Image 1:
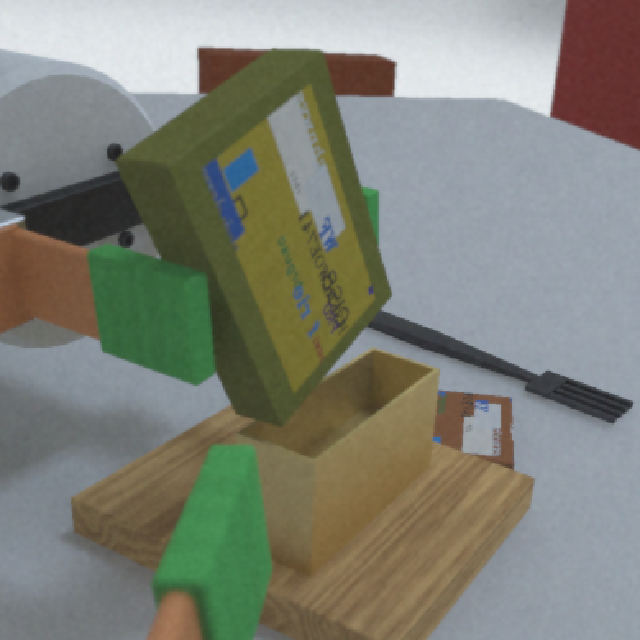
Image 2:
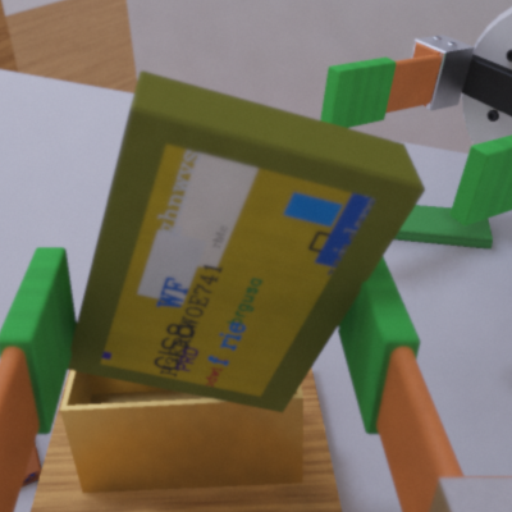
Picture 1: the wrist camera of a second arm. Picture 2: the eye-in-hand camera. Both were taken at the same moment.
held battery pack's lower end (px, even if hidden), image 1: (319, 353)
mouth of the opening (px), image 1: (347, 397)
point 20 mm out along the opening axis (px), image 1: (351, 328)
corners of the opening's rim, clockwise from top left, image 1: (243, 432), (374, 349), (434, 369), (313, 459)
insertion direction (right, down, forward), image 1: [-0.10, 0.90, 0.42]
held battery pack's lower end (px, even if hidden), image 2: (178, 367)
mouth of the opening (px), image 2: (182, 369)
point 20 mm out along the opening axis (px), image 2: (175, 311)
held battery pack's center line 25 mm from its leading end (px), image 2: (207, 298)
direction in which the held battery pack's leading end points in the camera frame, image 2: [-0.28, 0.78, 0.56]
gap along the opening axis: 10 mm
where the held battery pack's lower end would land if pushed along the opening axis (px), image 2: (182, 396)
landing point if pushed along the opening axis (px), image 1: (318, 388)
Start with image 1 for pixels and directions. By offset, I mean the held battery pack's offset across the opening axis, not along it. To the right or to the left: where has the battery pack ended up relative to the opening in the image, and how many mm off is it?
To the left, 8 mm
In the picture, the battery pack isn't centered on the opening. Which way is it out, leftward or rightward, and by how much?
Leftward, 8 mm
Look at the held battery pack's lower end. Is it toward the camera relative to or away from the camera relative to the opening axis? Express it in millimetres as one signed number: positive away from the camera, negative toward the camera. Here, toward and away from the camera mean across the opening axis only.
5
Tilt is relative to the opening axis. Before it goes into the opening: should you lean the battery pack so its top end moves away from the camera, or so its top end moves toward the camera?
away
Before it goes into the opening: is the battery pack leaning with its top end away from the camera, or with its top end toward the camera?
toward
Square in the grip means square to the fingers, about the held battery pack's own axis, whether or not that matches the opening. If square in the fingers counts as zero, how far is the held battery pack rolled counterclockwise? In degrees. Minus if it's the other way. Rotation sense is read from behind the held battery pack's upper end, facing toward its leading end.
-1
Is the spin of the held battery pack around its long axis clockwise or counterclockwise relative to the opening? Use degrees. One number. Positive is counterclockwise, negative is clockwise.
-1
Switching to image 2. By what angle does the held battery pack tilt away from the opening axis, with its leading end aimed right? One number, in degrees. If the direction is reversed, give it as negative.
-19
